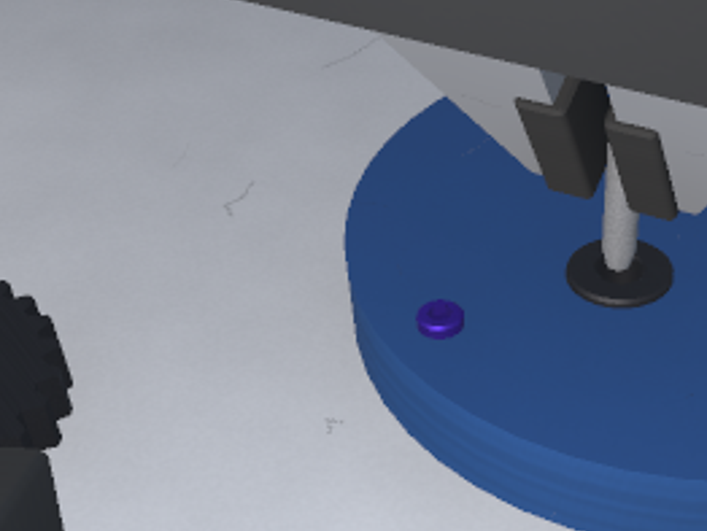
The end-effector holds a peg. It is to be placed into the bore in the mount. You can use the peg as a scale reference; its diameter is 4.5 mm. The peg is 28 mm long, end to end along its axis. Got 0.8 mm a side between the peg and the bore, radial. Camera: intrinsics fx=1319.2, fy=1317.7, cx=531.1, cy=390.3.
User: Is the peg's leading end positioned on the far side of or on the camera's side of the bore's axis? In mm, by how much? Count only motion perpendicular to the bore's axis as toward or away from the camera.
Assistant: 0.7 mm to the far side
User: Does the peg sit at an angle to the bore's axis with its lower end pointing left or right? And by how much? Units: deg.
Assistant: 0.9° left
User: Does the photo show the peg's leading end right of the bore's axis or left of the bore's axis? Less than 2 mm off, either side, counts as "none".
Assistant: none
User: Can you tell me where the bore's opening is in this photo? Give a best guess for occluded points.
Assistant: (619, 267)
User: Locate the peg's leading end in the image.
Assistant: (618, 263)
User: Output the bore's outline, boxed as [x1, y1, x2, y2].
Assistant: [596, 253, 643, 282]
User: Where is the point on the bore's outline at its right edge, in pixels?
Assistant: (643, 268)
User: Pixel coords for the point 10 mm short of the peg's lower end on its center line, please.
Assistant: (622, 200)
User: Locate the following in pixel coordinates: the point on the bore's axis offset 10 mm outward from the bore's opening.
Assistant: (623, 204)
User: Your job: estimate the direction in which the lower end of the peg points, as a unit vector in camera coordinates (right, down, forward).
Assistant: [-0.01, 0.72, 0.69]
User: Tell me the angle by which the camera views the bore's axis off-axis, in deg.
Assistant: 52.4
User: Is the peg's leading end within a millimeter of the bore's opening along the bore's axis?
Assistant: yes
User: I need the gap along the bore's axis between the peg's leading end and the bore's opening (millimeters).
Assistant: 0.2
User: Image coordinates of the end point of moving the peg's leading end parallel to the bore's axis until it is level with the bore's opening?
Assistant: (618, 264)
